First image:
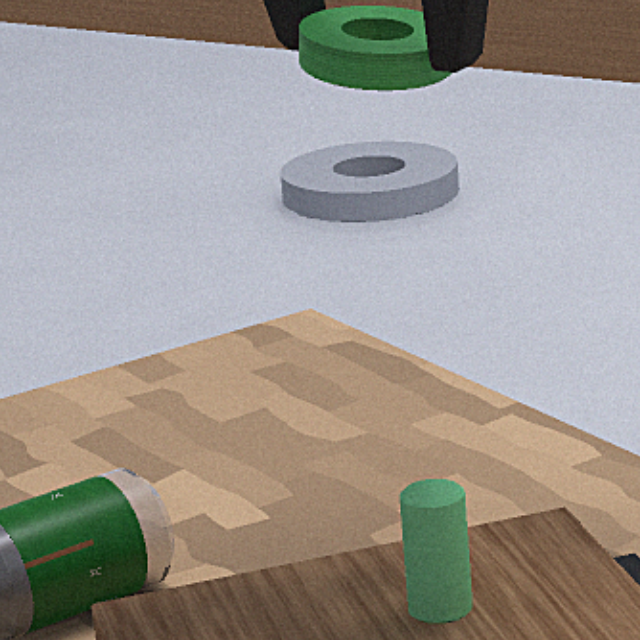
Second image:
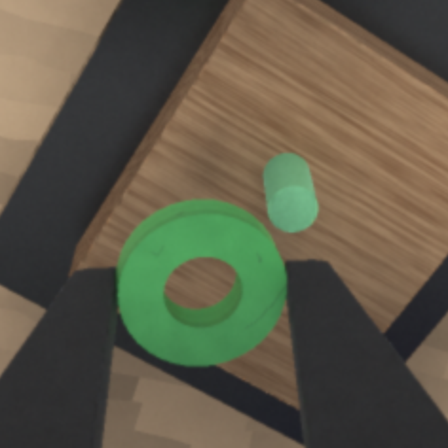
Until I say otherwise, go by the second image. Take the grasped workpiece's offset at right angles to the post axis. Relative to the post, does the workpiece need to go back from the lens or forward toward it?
Back from the lens, 15 mm.
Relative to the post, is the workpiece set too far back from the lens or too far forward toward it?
Too far forward toward the lens, 15 mm.
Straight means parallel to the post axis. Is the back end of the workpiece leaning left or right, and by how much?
Right, 7.1°
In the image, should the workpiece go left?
No
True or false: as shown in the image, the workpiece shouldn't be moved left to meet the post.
True
